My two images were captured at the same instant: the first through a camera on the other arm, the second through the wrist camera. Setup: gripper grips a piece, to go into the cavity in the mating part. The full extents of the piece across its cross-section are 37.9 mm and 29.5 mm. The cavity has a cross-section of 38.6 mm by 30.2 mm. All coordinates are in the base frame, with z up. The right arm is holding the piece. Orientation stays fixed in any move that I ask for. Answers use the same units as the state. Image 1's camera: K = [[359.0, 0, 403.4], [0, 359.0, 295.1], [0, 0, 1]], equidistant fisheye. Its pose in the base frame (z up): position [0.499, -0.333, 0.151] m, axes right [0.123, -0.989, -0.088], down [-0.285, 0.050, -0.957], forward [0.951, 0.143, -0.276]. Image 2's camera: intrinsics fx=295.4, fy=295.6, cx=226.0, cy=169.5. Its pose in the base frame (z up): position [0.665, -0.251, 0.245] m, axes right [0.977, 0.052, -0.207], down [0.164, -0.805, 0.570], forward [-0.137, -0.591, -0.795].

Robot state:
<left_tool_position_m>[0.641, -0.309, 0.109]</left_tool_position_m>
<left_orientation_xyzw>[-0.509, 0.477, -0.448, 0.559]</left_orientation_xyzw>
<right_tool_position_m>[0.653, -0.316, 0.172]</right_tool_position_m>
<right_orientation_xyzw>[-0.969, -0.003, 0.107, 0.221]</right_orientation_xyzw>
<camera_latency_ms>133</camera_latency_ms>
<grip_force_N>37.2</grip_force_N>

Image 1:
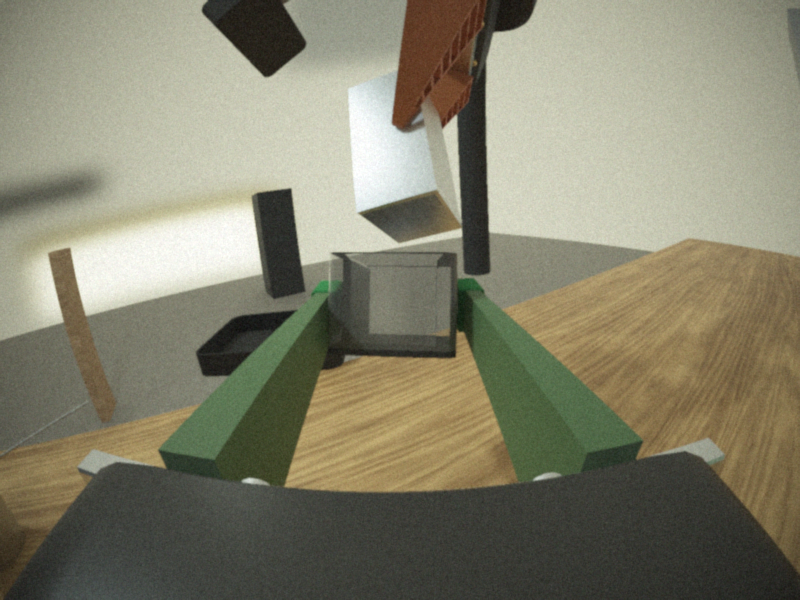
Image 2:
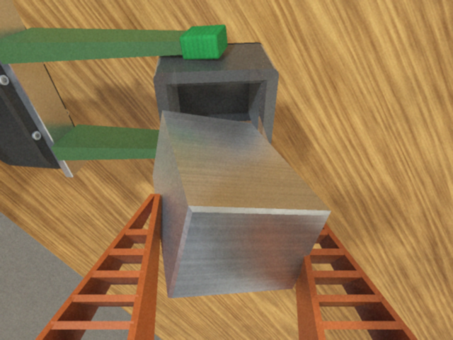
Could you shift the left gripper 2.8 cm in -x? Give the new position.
[0.613, -0.309, 0.109]
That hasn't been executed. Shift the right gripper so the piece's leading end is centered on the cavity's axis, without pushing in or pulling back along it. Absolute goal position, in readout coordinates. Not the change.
[0.661, -0.309, 0.170]
